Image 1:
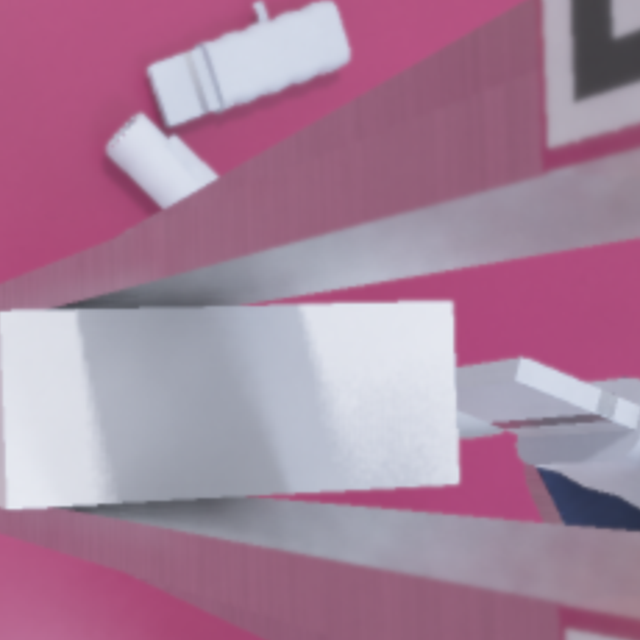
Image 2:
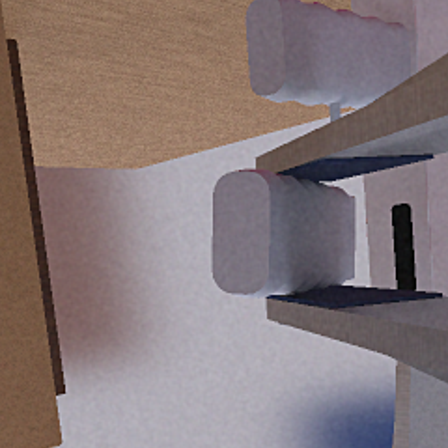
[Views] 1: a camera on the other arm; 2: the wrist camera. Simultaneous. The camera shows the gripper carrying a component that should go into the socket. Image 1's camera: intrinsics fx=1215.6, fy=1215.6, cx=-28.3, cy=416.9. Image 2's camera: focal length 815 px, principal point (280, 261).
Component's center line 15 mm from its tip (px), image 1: (571, 419)
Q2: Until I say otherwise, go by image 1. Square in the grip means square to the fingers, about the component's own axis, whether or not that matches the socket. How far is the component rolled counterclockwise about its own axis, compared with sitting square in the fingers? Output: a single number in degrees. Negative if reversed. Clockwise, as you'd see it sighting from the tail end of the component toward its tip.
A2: -4.3
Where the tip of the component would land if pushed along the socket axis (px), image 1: (344, 381)
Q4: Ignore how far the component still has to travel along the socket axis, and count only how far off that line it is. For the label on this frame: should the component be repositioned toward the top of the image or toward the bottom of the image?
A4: Bottom
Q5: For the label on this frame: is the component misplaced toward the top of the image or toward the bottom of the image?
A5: Top
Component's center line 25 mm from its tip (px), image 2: (310, 236)
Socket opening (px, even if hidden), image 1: (360, 410)
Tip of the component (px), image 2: (349, 238)
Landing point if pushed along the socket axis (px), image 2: (390, 234)
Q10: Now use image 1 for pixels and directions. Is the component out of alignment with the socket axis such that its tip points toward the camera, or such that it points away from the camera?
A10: Toward
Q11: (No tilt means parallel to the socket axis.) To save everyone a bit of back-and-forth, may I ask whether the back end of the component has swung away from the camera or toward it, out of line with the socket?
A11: Away
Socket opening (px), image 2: (403, 248)
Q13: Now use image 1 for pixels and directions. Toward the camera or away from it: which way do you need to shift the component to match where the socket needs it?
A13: Toward
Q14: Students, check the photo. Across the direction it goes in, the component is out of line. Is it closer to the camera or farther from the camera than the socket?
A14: Farther
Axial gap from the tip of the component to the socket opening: 15.3 mm
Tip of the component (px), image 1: (467, 376)
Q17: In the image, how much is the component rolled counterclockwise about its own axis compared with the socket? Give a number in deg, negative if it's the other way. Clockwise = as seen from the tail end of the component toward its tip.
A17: -3.9
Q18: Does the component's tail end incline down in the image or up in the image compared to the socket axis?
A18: Down
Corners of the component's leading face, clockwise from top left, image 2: (343, 198), (355, 198), (354, 277), (342, 276)
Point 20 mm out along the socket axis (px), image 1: (522, 403)
